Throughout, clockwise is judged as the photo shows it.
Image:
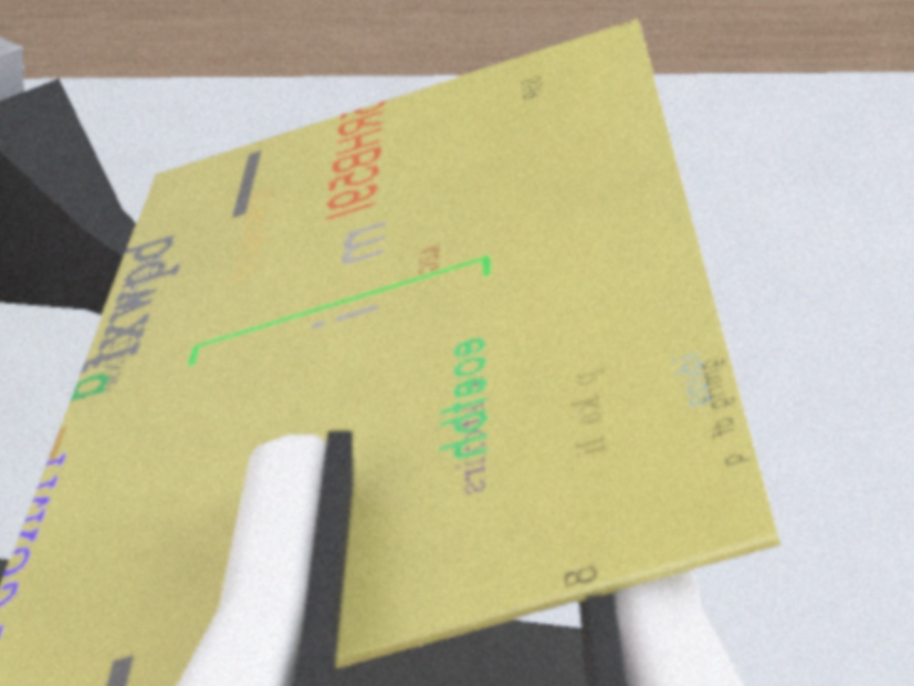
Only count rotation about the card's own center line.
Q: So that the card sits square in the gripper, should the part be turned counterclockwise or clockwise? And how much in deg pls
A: clockwise, 19°
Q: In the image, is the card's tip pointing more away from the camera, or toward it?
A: away
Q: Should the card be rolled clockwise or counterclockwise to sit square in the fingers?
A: clockwise
